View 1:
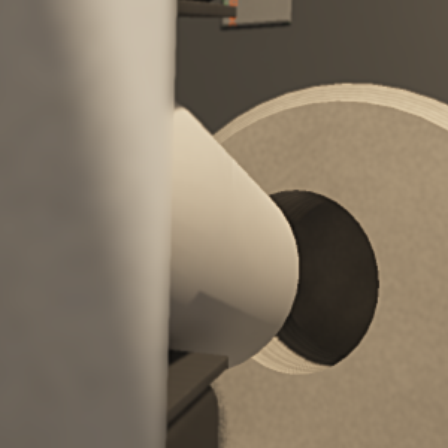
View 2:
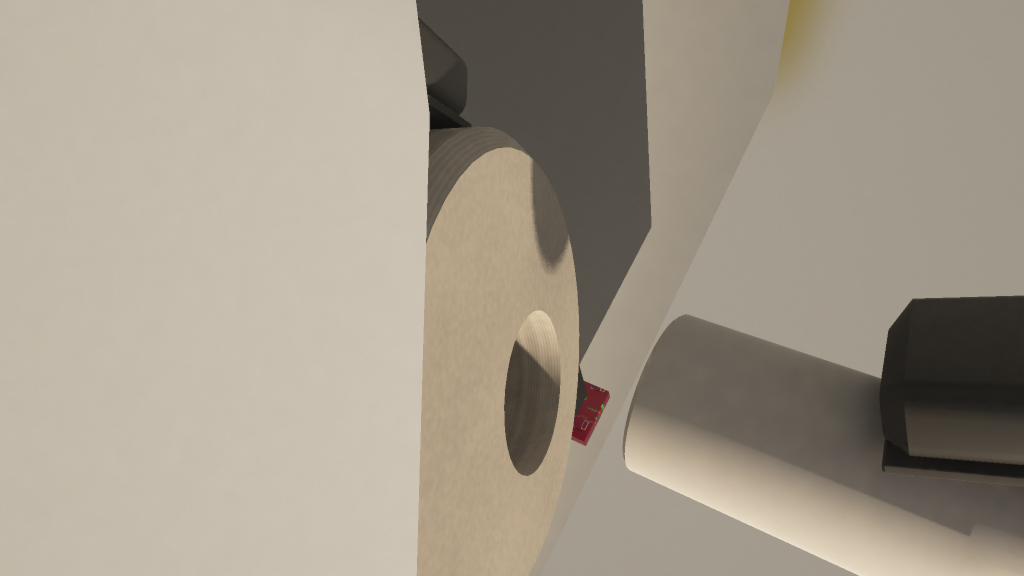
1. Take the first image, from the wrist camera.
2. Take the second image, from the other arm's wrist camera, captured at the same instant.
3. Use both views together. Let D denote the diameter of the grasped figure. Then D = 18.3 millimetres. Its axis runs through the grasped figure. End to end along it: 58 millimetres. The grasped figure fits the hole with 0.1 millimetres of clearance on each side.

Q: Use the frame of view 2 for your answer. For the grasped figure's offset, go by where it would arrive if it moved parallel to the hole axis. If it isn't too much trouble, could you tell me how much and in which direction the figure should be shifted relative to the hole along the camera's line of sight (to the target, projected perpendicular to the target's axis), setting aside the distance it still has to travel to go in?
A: 3.6 mm toward the camera
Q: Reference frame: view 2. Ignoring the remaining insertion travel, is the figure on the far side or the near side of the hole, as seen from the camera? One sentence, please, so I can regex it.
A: It is on the far side.
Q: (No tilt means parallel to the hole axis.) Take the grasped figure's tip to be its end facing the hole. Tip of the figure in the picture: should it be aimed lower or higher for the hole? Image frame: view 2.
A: lower
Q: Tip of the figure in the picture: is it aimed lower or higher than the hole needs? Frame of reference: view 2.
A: higher
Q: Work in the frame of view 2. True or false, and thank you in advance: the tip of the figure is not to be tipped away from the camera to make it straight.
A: True
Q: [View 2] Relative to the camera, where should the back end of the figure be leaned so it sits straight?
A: Away from the camera
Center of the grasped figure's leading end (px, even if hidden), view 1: (203, 271)
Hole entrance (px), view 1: (294, 280)
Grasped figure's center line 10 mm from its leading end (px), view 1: (174, 255)
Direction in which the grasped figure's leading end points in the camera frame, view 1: [0.18, 0.37, 0.91]
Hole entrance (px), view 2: (535, 391)
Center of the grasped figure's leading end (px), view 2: (656, 390)
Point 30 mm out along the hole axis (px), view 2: (826, 419)
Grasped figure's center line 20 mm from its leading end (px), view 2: (847, 465)
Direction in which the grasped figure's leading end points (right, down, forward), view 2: [-0.84, -0.30, 0.46]
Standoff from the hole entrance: 0.0130 m
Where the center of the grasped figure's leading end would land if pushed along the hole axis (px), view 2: (546, 380)
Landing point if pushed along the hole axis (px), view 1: (263, 267)
